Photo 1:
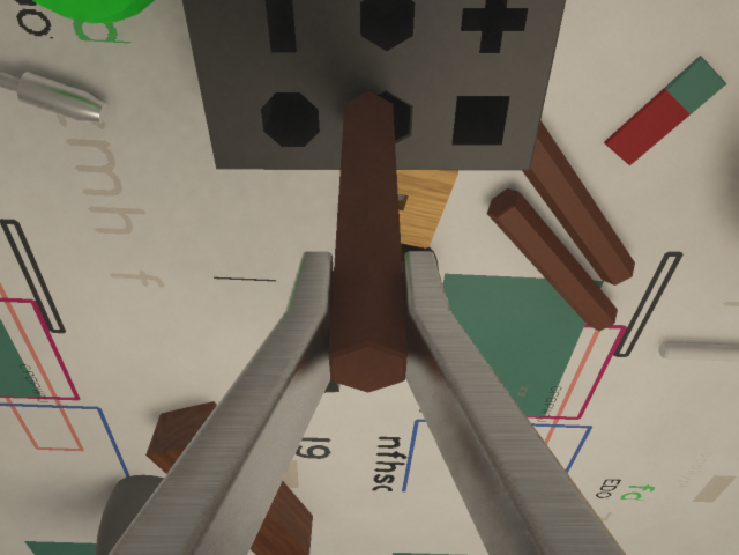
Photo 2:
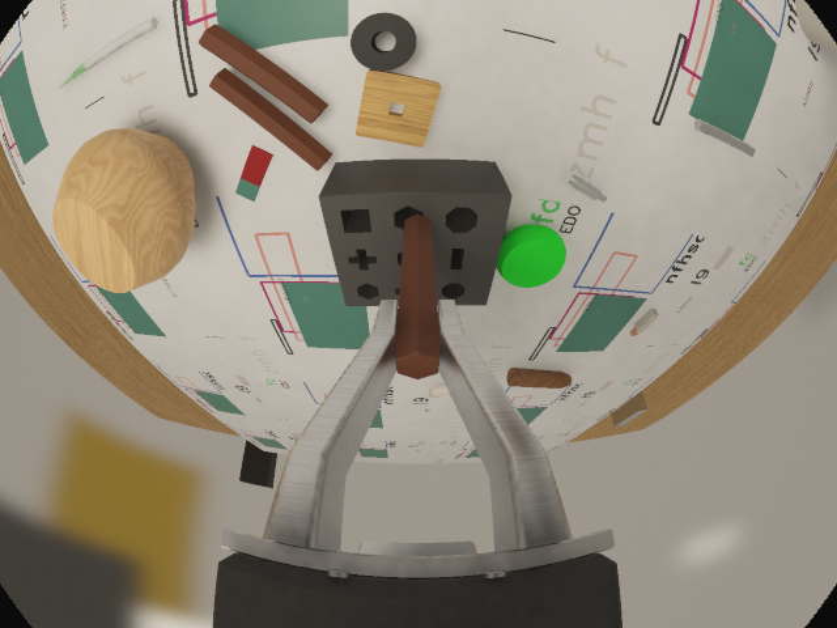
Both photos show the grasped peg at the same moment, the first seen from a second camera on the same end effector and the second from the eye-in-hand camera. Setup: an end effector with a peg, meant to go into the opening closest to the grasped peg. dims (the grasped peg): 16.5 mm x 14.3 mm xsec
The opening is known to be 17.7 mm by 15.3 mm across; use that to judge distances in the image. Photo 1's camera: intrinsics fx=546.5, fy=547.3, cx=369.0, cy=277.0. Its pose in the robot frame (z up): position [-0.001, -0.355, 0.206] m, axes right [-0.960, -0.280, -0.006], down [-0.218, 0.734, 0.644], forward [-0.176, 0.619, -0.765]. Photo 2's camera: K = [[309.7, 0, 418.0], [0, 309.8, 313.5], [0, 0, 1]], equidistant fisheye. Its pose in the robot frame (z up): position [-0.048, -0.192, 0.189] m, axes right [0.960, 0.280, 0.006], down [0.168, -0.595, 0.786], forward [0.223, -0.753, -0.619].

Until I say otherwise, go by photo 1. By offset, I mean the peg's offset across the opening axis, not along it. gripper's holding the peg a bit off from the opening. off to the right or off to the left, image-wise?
to the left

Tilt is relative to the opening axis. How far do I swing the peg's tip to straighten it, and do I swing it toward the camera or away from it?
6°, away from the camera

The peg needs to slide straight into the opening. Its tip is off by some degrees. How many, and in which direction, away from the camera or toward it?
6 degrees, toward the camera.

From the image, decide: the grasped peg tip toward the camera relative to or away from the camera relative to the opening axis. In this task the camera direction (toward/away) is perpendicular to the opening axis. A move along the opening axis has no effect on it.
toward

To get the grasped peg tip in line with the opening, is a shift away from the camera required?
yes
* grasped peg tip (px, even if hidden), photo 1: (368, 115)
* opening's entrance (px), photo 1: (385, 120)
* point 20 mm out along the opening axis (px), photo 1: (386, 151)
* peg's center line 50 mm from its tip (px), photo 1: (368, 222)
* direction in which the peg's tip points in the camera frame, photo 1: [0.00, -0.72, 0.70]
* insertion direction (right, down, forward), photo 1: [0.01, -0.64, 0.77]
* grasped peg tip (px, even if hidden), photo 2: (418, 226)
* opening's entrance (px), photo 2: (408, 220)
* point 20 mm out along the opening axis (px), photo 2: (407, 242)
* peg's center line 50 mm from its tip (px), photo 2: (417, 284)
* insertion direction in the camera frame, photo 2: [-0.01, -0.79, 0.62]
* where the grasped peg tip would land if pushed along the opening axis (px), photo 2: (417, 223)
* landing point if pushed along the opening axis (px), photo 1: (368, 112)

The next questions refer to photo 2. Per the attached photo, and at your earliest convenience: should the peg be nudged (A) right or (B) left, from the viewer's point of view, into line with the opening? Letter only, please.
B

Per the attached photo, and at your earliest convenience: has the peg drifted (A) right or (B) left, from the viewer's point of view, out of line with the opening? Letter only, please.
A

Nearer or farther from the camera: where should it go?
nearer

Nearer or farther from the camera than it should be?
farther
